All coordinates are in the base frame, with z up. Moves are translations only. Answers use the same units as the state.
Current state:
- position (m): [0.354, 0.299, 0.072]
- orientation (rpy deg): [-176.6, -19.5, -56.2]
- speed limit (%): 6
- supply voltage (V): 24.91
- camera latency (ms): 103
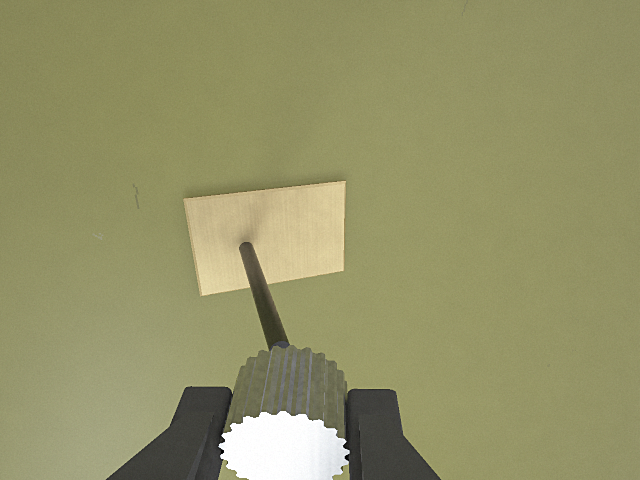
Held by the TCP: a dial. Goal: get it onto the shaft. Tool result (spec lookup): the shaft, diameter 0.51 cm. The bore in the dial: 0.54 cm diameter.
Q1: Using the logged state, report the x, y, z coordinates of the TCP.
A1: [0.354, 0.299, 0.072]

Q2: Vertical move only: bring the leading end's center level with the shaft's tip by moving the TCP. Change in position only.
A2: [0.000, 0.000, -0.011]
